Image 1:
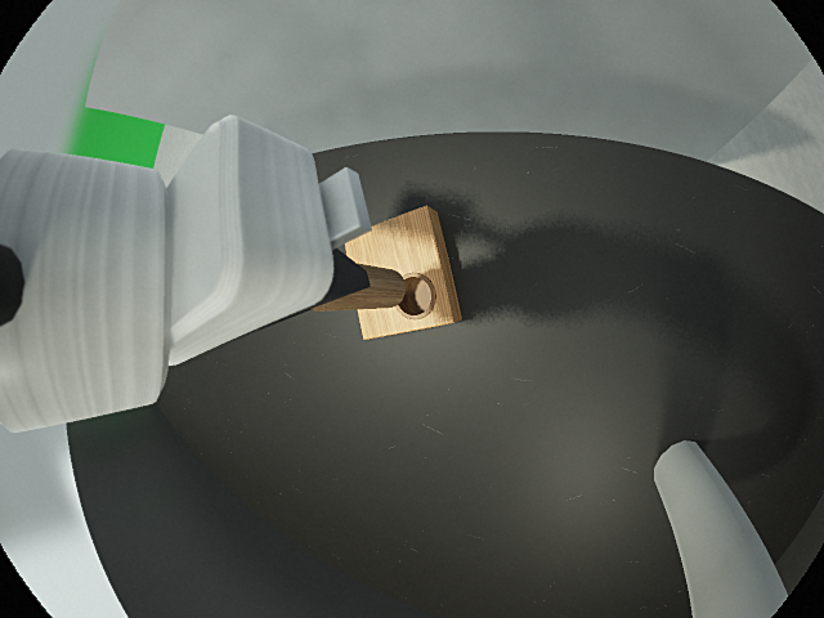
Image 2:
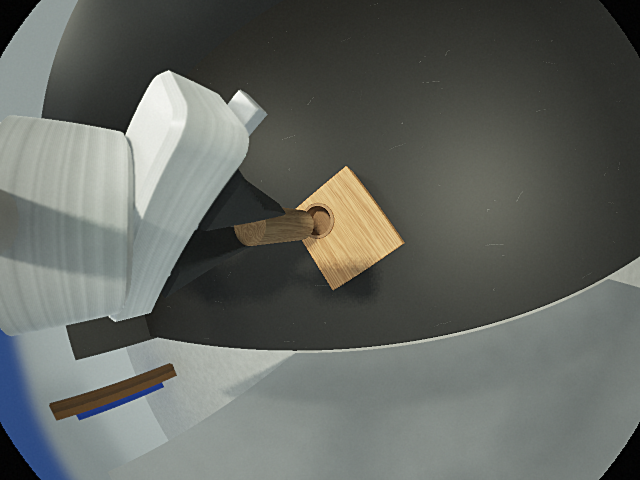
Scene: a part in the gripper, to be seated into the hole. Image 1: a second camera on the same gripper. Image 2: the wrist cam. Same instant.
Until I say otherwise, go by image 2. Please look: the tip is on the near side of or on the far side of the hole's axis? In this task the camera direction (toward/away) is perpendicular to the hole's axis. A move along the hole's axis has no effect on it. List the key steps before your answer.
Image 2: tip at [300, 224], hole at [316, 220]
Image 1: tip at [388, 288], hole at [413, 296]
Let g be the gap along the axis, d the offset away from image 2's camera, and s the offset downward in image 2
s ≈ 5.9 mm
In image 2 it looks 14.4 mm out along the axis: 0.44 g + 0.9 d - 0.02 s = 14.4
In image 1 it looks 16.8 mm out along the axis: 0.43 g - 0.75 d - 0.5 s = 16.8
Solving: g = 40.0 mm, d = -3.4 mm
Answer: Near side
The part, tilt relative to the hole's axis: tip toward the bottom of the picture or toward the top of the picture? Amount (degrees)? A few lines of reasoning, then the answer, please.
Tip at [300, 224]
50 mm back along its center line: [266, 224]
If it were straight, that would be at [265, 222]
The difference has a component of 2.4 px toward the bottom of the picture
At about 1.41 px/mm, that's 2.4 / 1.41 = 1.7 mm
Its back end leans asin(1.7 / 50) = 2° that way, so its tip points toward the top of the picture
Answer: 2 degrees up
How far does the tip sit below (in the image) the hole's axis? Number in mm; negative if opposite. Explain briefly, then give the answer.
Tip at [300, 224], hole at [316, 220]
Gap along the axis ≈ 40.2 mm
Pushed straight in, it lands at [319, 226]
Its miss has a component of 5.5 px toward the bottom of the picture
Scale that way ≈ 0.94 px/mm
Offset = 5.5 / 0.94 = 5.9 mm
Answer: 5.9
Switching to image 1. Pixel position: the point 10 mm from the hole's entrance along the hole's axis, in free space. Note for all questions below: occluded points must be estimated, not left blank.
[407, 296]
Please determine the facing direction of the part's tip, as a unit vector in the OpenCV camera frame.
[0.44, -0.03, 0.90]
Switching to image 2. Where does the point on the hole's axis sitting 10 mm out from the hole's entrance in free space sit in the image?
[312, 220]
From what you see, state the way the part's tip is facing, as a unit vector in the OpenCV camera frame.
[0.39, -0.05, 0.92]
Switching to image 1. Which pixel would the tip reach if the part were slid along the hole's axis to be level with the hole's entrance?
[413, 287]
